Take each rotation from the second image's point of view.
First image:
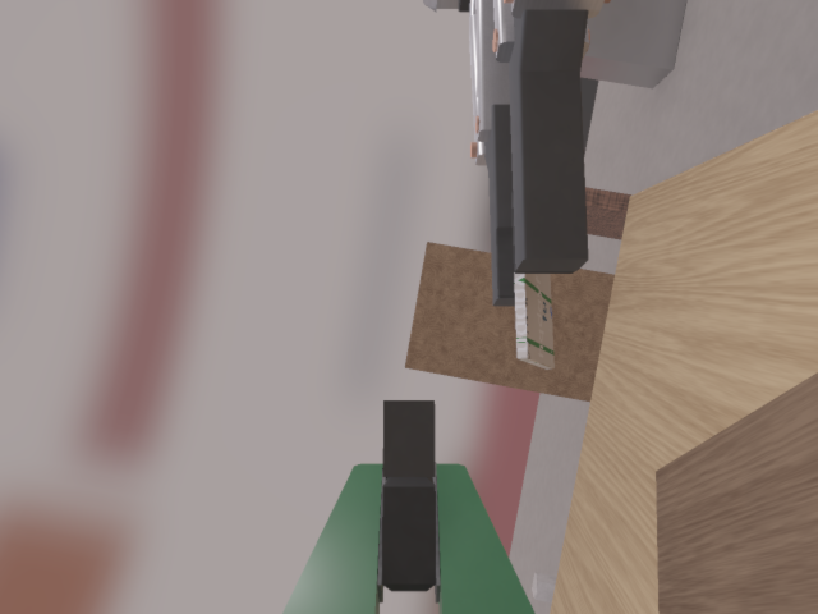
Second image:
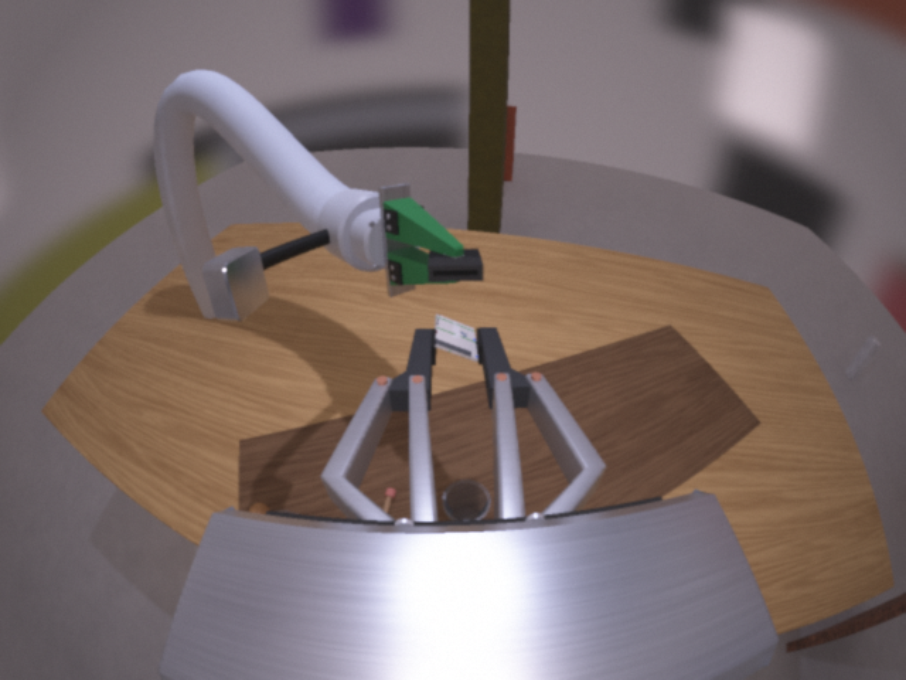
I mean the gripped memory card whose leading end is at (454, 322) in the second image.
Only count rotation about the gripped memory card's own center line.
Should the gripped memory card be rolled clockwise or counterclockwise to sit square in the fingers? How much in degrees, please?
Counterclockwise, 25 degrees
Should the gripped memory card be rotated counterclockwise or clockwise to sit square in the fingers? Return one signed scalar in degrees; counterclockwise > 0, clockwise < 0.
25
